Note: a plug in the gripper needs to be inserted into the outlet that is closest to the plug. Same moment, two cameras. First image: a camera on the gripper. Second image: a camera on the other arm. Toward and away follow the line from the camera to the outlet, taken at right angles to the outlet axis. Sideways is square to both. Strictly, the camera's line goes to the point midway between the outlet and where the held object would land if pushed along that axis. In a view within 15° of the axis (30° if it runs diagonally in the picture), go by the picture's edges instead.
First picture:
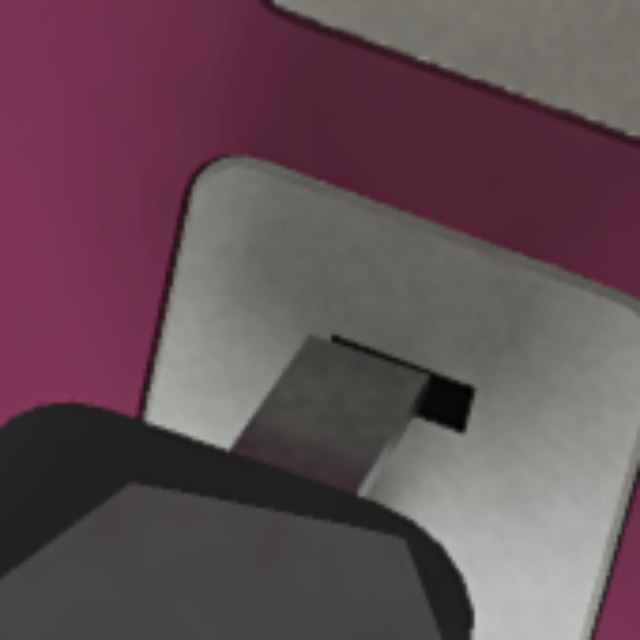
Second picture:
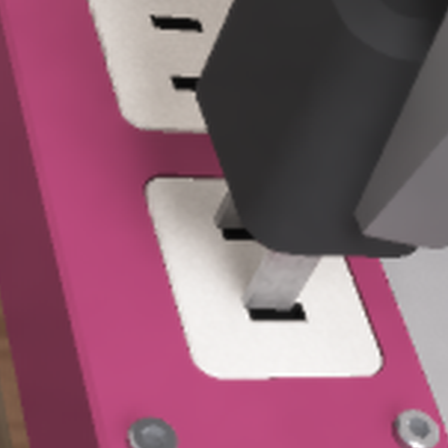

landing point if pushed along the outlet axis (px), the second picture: [249, 266]
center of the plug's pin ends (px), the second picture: [250, 265]
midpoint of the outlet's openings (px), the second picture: [262, 271]
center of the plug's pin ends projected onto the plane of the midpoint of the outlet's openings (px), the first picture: [347, 464]
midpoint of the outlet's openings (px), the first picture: [373, 487]
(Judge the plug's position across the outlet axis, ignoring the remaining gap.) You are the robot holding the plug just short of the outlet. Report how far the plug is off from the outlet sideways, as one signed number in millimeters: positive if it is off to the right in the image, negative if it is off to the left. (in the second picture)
-2 mm
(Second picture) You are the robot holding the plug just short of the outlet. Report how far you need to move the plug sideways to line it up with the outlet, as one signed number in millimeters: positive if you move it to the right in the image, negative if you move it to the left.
+2 mm
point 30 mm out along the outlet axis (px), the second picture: [355, 96]
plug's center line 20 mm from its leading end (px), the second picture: [312, 152]
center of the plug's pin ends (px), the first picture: [346, 467]
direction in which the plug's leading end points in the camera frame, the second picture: [-0.26, 0.63, 0.74]
